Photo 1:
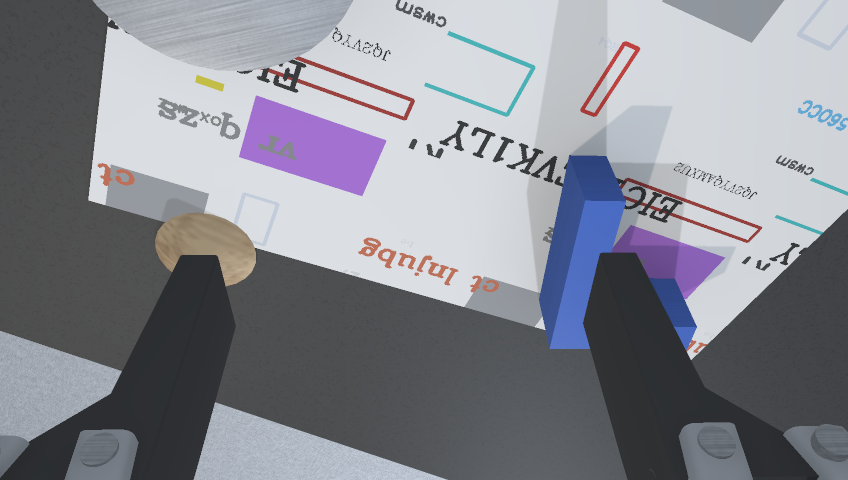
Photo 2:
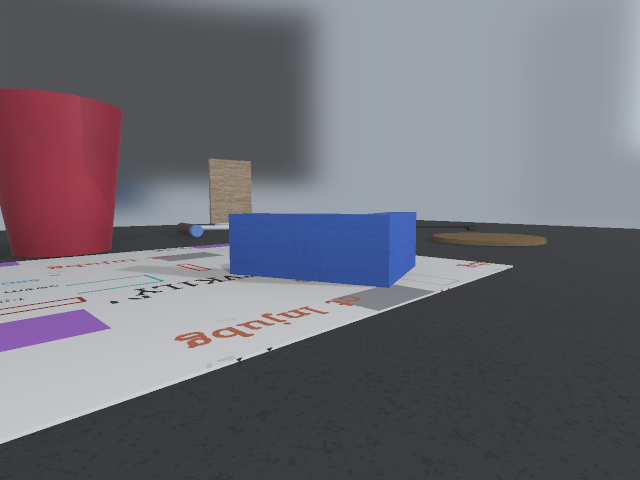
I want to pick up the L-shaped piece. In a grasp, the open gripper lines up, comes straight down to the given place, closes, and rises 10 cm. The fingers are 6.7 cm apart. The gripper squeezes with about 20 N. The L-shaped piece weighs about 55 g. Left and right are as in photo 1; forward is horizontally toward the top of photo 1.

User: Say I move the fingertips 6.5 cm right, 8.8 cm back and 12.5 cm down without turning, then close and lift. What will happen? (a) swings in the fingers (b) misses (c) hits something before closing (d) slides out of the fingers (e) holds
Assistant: e

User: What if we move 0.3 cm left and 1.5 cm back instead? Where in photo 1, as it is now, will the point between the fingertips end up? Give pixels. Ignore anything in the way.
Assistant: (396, 345)

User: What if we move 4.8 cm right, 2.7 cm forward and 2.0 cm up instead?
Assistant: (766, 246)
